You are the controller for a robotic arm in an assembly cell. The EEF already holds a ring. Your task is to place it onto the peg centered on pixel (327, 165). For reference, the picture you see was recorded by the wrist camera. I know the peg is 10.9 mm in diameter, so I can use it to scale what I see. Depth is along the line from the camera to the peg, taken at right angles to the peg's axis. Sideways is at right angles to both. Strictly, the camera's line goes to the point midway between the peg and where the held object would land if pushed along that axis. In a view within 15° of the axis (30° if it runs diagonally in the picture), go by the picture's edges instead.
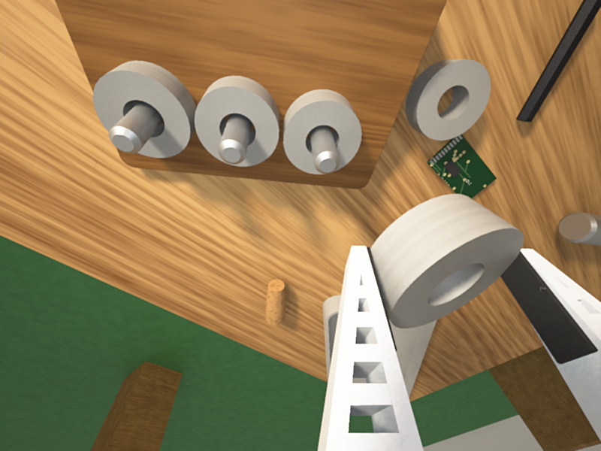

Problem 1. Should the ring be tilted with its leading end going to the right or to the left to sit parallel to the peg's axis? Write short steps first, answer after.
Leading end at (418, 247)
10 mm back along its center line: (444, 273)
If it were straight, that would be at (432, 277)
The difference has a component of 12.5 px to the right
At about 4.15 px/mm, that's 12.5 / 4.15 = 3.0 mm
Its rear end leans asin(3.0 / 10) = 17° that way, so its leading end points to the left
Final answer: Right

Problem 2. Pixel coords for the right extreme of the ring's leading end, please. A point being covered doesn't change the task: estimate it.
(474, 214)

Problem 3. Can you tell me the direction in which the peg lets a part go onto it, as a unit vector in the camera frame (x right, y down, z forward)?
[-0.05, -0.72, 0.69]

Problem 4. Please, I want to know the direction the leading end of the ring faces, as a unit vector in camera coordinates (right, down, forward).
[-0.33, -0.62, 0.71]

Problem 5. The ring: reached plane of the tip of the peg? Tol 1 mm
No

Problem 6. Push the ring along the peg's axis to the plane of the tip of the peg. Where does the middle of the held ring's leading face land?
(377, 162)
